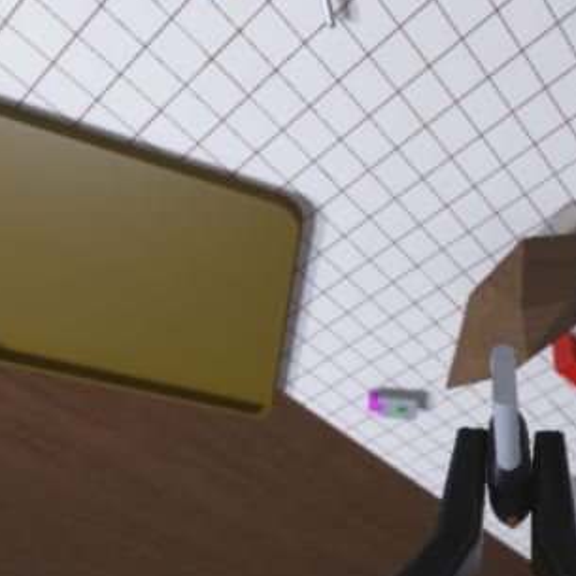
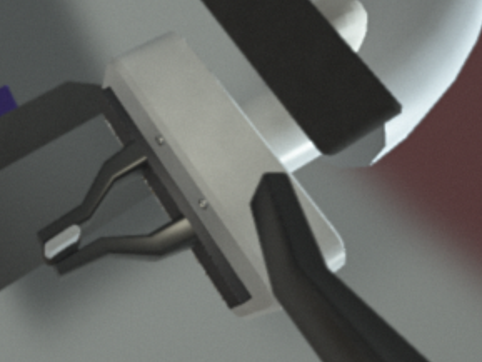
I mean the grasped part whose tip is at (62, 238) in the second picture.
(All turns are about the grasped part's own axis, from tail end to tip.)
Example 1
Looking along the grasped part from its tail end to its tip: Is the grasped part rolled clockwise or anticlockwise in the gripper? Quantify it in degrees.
clockwise, 4 degrees
